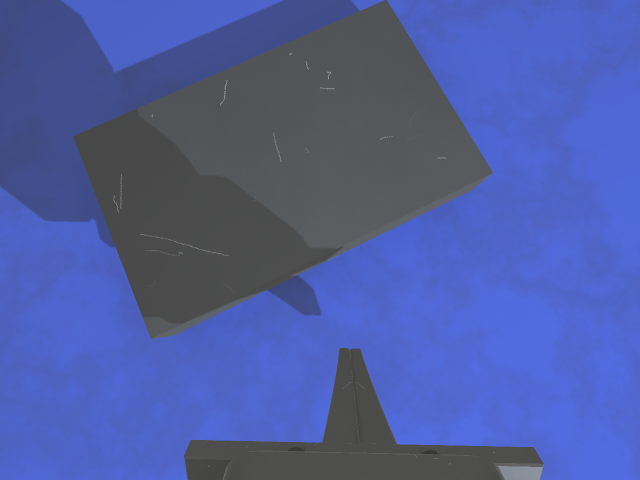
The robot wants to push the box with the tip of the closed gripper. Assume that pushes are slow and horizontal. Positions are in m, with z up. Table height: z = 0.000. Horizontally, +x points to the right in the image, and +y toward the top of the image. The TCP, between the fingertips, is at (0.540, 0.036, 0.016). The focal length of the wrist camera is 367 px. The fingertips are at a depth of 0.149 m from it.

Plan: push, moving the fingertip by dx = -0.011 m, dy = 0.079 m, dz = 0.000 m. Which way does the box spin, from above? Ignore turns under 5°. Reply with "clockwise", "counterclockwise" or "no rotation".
counterclockwise
